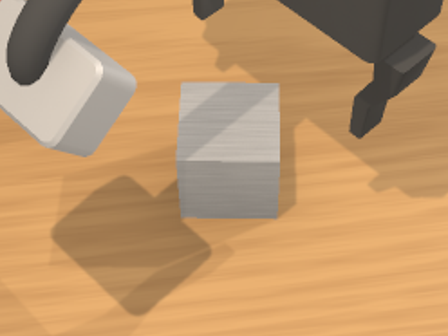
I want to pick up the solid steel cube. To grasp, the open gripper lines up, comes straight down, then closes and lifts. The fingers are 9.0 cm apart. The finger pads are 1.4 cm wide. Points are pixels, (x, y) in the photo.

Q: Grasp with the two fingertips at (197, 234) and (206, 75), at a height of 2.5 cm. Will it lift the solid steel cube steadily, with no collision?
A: Yes
